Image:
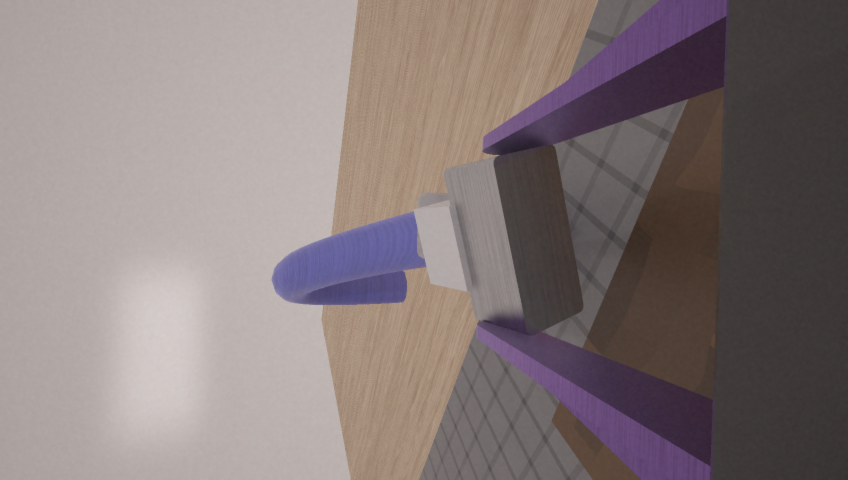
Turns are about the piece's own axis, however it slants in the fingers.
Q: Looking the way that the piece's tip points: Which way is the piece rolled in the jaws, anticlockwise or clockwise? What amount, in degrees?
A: Anticlockwise, 17°
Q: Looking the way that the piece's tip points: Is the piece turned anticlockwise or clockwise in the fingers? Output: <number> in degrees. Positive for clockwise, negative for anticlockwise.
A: -17
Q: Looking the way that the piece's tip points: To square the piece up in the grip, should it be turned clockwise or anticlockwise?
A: Clockwise
